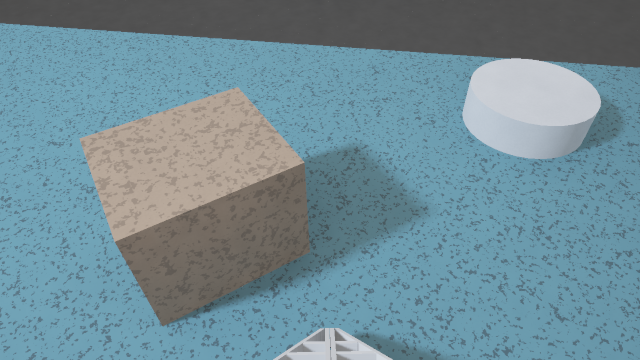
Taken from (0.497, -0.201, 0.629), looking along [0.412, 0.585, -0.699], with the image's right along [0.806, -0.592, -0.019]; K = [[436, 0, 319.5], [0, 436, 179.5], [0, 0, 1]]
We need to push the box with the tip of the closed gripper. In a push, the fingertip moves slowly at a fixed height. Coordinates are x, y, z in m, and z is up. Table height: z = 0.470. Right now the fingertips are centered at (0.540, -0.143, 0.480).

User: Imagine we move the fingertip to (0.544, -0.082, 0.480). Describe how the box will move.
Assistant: It slides, and turns counterclockwise by about 15° (seen from above).

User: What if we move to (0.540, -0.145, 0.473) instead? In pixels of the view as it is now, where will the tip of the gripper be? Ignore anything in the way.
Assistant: (331, 349)

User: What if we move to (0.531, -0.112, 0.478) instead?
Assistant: (261, 291)
